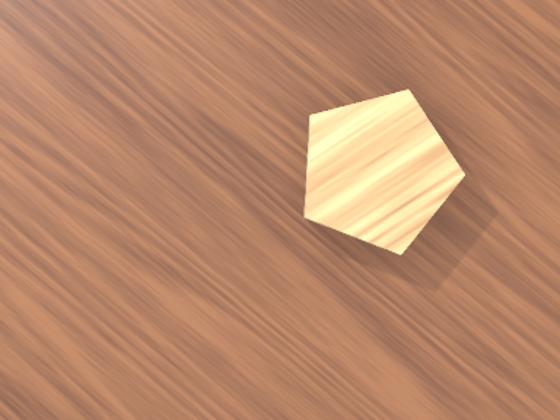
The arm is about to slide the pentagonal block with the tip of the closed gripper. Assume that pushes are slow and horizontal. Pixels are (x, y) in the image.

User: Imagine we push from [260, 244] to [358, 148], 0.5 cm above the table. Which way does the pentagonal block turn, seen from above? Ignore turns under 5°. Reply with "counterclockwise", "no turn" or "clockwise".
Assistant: clockwise
